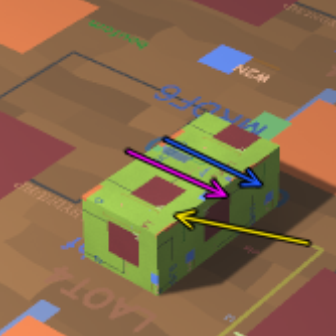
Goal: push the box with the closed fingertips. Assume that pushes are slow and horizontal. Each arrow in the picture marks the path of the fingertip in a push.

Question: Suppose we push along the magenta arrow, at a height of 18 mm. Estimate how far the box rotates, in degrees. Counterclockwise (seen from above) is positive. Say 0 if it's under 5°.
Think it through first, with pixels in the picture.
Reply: The push goes from (127, 151) to (224, 195).
In the picture, it goes mostly right.
The center of mass is at (183, 200).
The push's line passes above the center of mass.
Pushing right, above the center of mass, turns it clockwise.
Answer: -50
